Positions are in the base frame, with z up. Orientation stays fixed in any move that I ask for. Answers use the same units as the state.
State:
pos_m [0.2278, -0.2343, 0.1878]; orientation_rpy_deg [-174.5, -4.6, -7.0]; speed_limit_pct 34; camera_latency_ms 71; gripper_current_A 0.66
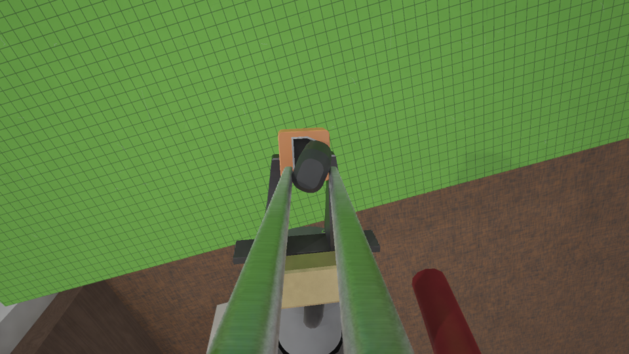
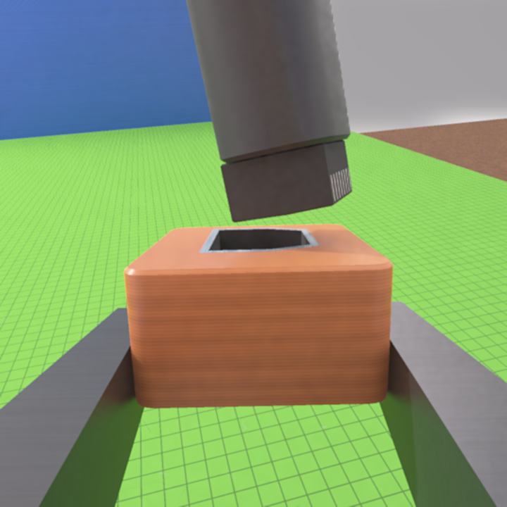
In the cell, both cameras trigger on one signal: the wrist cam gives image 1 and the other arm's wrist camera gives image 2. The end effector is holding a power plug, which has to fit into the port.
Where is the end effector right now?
[0.2278, -0.2343, 0.1878]
